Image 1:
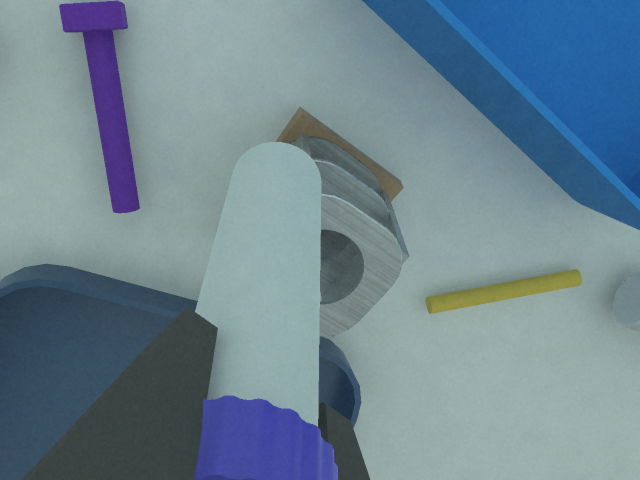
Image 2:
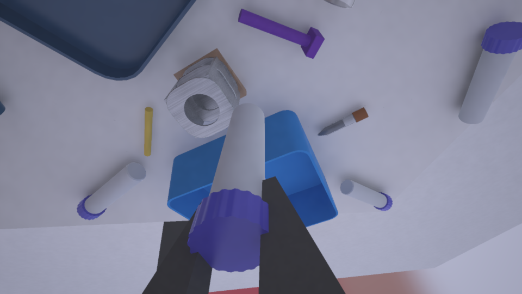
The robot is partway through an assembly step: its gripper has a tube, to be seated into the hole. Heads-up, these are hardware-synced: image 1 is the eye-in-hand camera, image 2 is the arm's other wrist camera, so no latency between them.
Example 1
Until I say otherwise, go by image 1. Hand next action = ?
Tilt the tube's rear end 3° right and 3° toward the camera, pivoting on its tip. Move the tube 11 mm right and 33 mm away from the camera. Then guide it straight in.
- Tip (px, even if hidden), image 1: (276, 181)
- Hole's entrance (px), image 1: (320, 268)
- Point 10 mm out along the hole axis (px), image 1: (322, 285)
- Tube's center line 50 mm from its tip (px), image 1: (261, 292)
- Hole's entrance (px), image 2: (201, 110)
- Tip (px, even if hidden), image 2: (248, 118)
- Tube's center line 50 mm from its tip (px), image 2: (243, 156)
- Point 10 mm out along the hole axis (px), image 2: (199, 117)
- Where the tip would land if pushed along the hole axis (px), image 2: (248, 112)
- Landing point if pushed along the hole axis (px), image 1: (277, 169)
